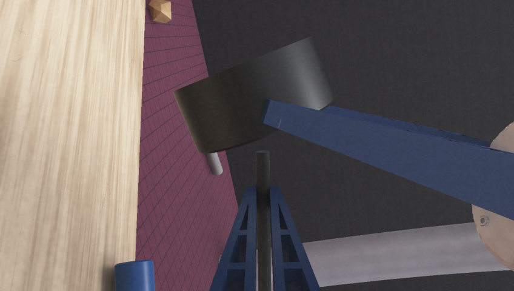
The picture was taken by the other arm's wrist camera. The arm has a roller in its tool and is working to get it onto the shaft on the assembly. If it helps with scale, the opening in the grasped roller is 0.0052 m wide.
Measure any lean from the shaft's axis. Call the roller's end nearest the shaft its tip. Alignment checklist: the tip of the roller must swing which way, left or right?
left
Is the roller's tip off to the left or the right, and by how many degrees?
The right, 20°
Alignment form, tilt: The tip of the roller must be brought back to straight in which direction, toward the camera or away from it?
The tip must be brought back 2° toward the camera.
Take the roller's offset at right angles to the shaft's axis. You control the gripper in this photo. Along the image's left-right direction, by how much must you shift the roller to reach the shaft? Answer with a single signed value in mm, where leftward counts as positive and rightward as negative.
+1.1 mm
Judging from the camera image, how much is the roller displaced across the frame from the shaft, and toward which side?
1.1 mm toward the right
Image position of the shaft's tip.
x=262, y=151
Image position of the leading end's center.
x=265, y=125
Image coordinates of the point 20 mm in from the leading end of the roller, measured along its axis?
x=243, y=68
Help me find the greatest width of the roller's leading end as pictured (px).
146 px
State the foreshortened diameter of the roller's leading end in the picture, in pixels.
21 px
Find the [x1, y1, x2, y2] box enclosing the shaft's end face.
[255, 150, 269, 152]
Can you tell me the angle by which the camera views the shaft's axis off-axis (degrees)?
80 degrees
